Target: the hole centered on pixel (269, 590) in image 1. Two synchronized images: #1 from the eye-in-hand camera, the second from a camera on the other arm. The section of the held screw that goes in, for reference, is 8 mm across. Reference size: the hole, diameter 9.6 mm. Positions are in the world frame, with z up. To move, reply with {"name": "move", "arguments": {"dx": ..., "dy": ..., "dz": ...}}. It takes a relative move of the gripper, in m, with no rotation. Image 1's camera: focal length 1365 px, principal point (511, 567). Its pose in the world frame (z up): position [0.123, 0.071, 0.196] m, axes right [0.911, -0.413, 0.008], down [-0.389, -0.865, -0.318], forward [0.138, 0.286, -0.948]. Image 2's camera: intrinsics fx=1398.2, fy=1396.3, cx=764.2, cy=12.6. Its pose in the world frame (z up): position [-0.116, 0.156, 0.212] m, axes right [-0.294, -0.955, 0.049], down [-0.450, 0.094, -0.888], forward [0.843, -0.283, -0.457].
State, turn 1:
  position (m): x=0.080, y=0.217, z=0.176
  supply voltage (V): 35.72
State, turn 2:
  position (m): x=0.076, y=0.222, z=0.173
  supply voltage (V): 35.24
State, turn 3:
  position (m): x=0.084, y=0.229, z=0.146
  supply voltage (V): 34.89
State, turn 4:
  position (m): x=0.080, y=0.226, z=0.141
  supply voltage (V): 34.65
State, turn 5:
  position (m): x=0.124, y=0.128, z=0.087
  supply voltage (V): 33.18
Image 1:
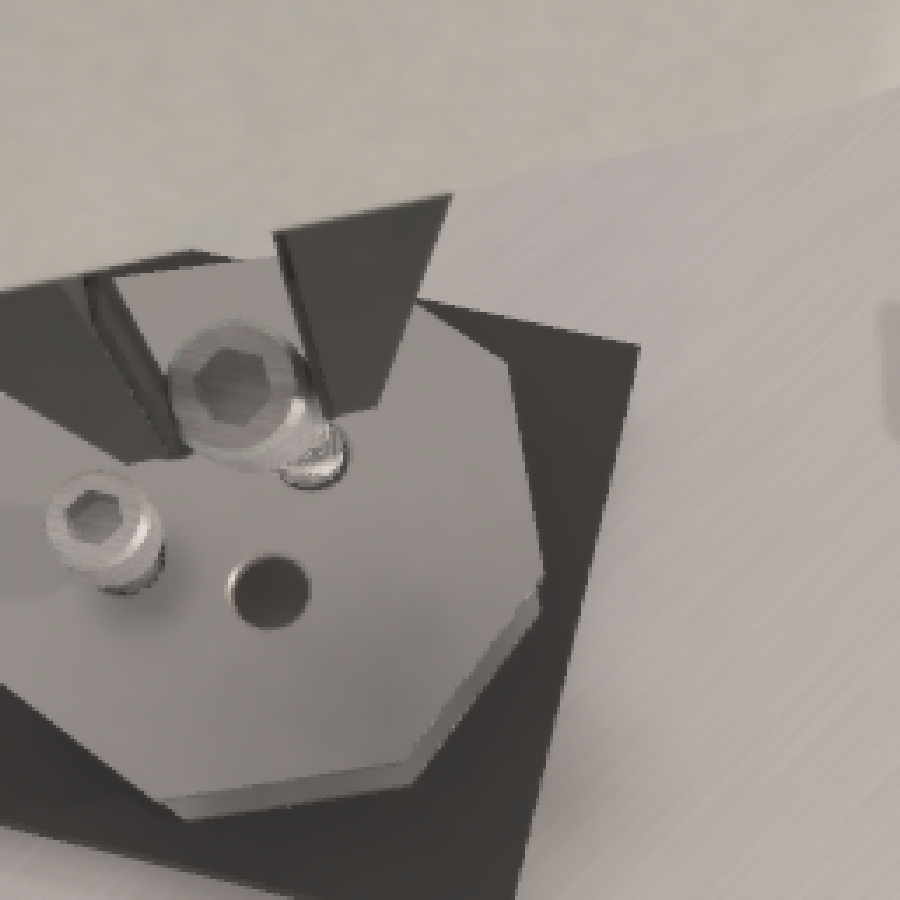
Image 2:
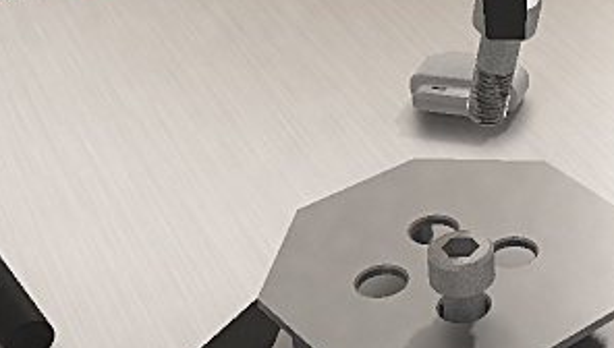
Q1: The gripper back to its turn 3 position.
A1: {"name": "move", "arguments": {"dx": -0.040, "dy": 0.101, "dz": 0.059}}

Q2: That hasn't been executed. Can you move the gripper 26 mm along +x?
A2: {"name": "move", "arguments": {"dx": 0.026, "dy": 0.000, "dz": 0.000}}

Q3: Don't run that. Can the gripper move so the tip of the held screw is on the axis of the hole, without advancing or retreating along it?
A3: {"name": "move", "arguments": {"dx": -0.010, "dy": -0.003, "dz": 0.000}}
